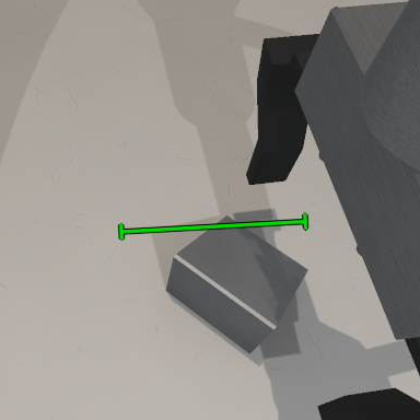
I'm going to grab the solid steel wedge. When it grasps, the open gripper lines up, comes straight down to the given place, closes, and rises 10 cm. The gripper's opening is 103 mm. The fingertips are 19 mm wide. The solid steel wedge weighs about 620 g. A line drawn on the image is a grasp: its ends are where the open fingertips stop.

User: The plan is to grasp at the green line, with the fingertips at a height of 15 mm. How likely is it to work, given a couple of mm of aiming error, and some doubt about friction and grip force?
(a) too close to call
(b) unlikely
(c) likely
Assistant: b
